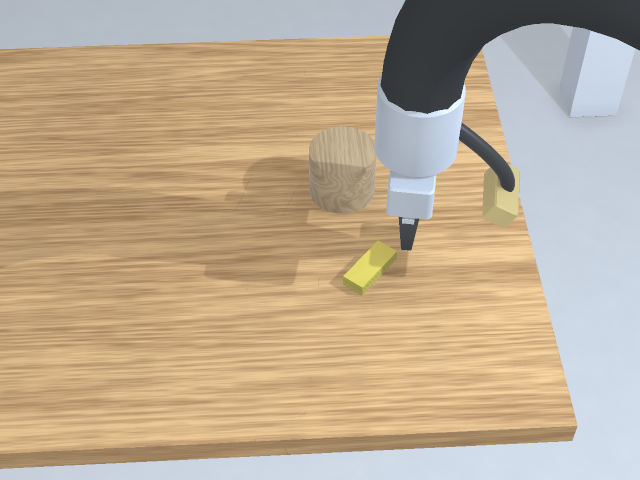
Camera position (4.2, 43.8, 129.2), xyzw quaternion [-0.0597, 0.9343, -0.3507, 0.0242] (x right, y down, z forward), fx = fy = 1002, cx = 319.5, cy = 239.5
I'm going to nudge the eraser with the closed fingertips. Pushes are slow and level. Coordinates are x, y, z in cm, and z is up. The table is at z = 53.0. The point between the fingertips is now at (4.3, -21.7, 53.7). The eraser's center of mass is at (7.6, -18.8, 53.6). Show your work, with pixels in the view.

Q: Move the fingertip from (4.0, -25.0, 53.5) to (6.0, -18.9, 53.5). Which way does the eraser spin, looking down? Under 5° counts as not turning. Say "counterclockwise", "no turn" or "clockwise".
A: Center of mass: (370, 267)
Path: (410, 224) to (386, 268)
Looking along the push, its line passes 1.5 cm left of the center of mass.
Pushing on the left turns it clockwise.
Answer: clockwise
